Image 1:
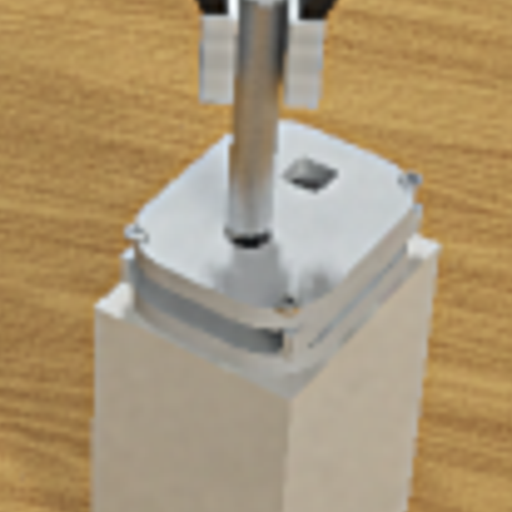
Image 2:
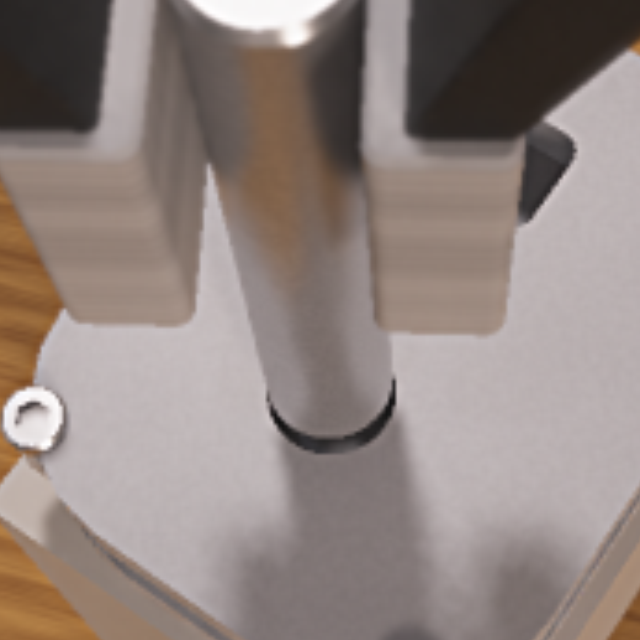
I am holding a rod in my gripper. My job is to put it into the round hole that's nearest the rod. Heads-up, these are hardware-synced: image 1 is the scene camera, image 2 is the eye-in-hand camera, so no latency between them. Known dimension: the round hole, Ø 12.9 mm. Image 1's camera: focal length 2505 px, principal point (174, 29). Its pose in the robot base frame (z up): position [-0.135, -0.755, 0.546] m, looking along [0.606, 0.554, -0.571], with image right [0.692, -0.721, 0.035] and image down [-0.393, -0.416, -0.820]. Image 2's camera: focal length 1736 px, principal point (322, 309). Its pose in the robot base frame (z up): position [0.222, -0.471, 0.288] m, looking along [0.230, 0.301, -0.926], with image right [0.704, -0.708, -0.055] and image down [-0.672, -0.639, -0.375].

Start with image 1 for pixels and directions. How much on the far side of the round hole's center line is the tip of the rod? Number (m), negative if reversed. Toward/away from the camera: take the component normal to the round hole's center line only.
0.0001
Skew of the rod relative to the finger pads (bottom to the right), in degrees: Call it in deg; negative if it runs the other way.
0.0
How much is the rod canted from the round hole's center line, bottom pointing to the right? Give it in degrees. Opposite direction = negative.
0.0
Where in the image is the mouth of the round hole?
(247, 232)
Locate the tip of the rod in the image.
(248, 222)
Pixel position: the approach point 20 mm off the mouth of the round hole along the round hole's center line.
(251, 172)
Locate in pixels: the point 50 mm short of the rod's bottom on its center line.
(258, 68)
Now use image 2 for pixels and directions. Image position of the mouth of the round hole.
(331, 392)
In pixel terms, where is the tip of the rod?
(329, 380)
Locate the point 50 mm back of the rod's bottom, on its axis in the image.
(293, 139)
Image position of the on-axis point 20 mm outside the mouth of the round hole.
(320, 316)
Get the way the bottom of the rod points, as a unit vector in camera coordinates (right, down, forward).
[0.05, 0.37, 0.93]
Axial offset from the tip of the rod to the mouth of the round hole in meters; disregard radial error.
0.0033 m
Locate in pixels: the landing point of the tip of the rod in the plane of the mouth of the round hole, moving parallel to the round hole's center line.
(331, 391)
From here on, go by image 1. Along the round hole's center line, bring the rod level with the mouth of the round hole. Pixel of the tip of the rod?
(247, 232)
